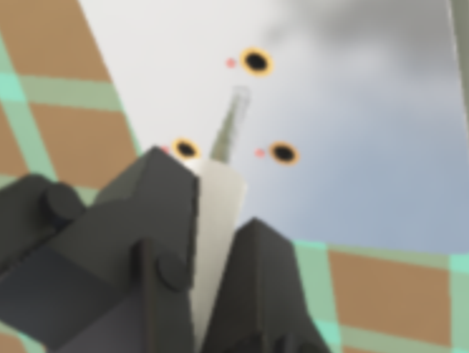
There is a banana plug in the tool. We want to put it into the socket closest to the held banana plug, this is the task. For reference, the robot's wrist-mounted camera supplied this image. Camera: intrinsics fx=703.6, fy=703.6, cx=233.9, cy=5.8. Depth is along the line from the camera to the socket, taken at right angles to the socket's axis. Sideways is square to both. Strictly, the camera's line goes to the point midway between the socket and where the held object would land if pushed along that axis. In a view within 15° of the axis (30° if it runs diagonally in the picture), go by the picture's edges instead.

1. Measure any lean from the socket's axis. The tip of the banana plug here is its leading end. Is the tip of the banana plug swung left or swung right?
It's swung left.
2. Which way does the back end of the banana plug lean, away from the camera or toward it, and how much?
Away from the camera, 9 degrees.
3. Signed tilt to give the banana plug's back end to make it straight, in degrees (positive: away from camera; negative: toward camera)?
-9°
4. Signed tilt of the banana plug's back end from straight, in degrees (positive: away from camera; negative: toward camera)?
+9°
